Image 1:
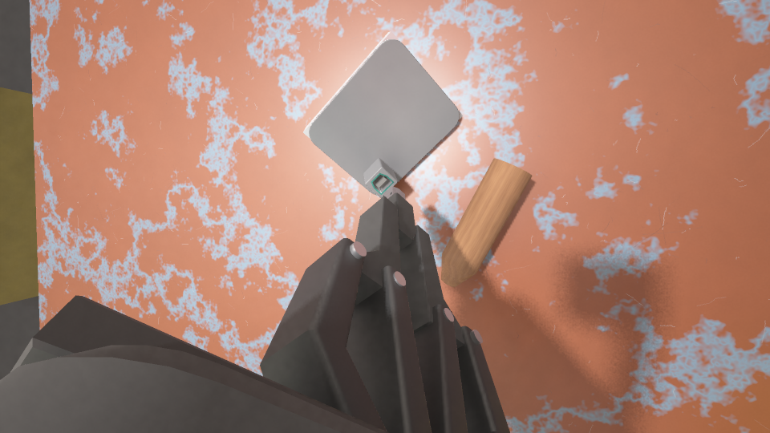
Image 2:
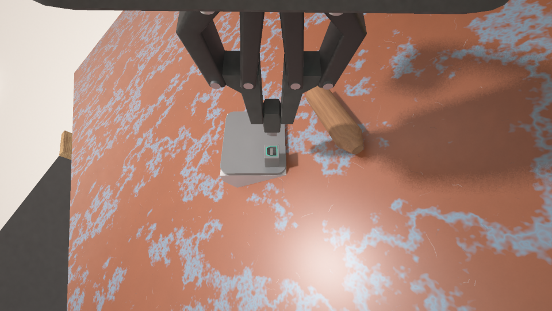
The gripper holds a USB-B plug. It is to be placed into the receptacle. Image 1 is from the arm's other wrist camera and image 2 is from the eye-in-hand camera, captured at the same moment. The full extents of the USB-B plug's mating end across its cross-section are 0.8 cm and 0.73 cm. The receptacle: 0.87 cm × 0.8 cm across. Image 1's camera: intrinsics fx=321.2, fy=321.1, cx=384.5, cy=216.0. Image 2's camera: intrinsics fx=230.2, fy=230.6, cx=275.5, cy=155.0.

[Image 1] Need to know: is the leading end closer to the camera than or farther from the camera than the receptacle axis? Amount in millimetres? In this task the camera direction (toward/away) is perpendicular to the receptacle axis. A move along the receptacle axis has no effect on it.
1.7 mm closer

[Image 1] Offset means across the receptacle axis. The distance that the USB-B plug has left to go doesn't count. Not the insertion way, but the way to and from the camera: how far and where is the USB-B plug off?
1.7 mm too close to the camera

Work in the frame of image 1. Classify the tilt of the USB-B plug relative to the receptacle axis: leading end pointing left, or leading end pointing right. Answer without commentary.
Right

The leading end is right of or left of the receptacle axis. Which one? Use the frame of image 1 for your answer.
Right

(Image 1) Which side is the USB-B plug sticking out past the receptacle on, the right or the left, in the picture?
right
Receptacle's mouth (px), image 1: (381, 183)
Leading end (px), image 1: (393, 194)
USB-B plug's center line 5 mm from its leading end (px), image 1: (393, 199)
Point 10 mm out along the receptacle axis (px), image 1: (383, 190)
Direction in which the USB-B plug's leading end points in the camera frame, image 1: [0.00, -0.57, 0.82]
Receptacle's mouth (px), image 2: (271, 151)
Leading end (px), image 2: (272, 131)
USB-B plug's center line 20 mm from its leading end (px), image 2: (272, 118)
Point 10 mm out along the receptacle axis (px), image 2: (271, 144)
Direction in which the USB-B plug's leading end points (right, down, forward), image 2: [-0.02, 0.33, 0.94]
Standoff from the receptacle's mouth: 21.9 mm
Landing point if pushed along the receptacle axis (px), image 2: (272, 146)
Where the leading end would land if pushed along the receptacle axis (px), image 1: (388, 178)

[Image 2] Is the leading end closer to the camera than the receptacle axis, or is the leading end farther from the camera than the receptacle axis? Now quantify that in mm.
4.5 mm farther

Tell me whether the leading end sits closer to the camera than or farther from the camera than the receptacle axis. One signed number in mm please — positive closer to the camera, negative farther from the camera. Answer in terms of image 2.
-4.5
